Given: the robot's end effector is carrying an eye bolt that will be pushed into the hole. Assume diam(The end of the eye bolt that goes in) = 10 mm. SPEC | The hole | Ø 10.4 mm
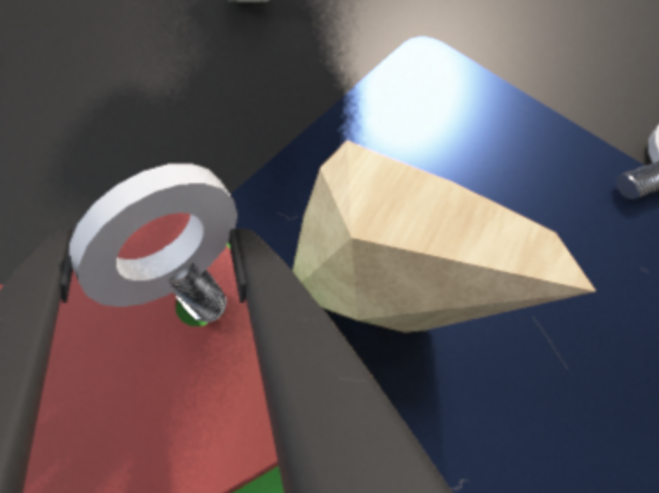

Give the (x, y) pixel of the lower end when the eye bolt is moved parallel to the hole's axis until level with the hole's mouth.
[208, 306]
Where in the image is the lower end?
[208, 303]
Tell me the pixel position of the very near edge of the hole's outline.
[192, 326]
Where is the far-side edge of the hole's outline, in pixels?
[197, 287]
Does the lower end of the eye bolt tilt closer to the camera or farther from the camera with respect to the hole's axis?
Farther
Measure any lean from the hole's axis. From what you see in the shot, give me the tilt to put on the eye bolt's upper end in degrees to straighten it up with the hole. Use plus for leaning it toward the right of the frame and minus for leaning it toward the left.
21°
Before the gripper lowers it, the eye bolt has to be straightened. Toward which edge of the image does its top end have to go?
Right
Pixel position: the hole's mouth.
[194, 306]
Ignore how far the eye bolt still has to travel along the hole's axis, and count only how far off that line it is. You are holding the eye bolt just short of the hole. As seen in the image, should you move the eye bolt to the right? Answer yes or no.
No
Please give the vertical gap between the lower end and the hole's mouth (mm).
1.8 mm
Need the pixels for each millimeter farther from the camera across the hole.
3.8
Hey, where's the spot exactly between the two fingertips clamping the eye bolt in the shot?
[153, 235]
